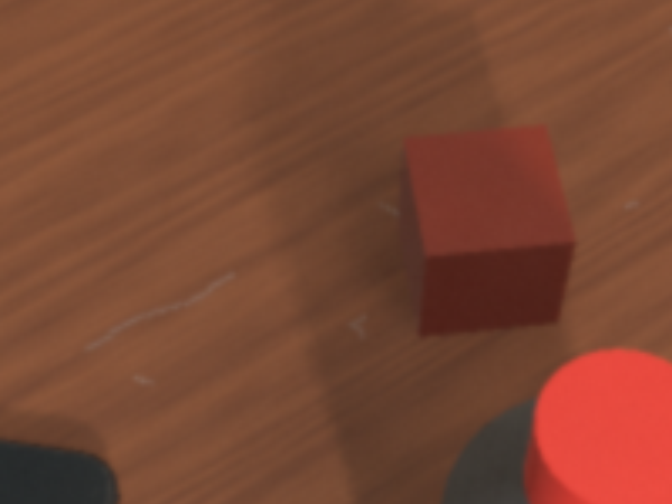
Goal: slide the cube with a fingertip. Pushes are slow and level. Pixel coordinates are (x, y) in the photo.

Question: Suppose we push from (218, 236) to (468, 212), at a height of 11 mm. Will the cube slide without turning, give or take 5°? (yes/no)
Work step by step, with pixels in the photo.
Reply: In the photo, it goes mostly right.
The center of mass is at (481, 231). Projected to the push's height, it's at (479, 246).
The push's line passes above the center of mass.
Pushing right, above the center of mass, turns it clockwise.
Answer: no
